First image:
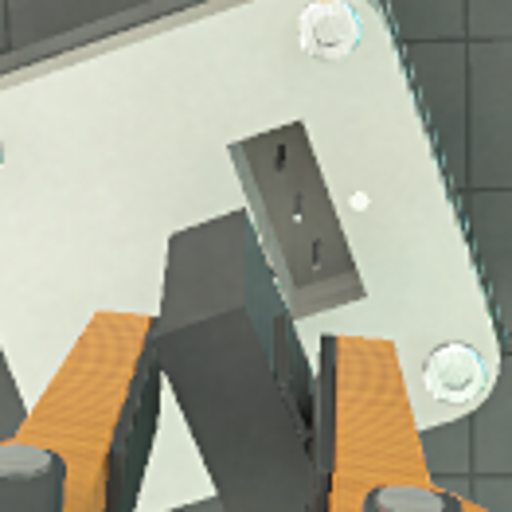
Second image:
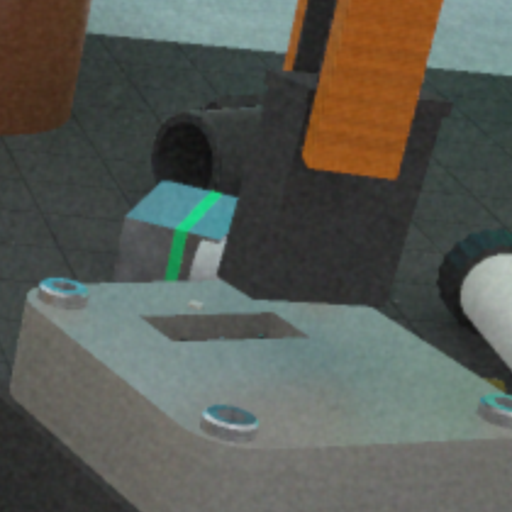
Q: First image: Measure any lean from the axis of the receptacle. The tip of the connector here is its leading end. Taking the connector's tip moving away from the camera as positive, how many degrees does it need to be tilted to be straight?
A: 4°
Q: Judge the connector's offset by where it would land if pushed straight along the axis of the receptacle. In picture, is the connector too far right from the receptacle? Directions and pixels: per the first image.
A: No
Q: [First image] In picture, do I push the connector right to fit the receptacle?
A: Yes
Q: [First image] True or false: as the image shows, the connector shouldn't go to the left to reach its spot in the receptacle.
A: True
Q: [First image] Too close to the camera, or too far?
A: Too far.
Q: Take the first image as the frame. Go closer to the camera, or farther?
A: Closer.
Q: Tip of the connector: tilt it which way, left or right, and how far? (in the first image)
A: 4° to the right
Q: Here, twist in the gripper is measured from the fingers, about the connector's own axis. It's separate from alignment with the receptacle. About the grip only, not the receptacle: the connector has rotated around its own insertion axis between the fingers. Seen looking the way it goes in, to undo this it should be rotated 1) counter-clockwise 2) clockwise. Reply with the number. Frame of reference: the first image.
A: 2
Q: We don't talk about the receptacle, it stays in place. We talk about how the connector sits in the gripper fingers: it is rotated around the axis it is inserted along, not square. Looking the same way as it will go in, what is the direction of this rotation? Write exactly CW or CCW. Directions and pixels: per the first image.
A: CCW
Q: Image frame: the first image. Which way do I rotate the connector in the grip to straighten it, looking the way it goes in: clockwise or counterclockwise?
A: clockwise
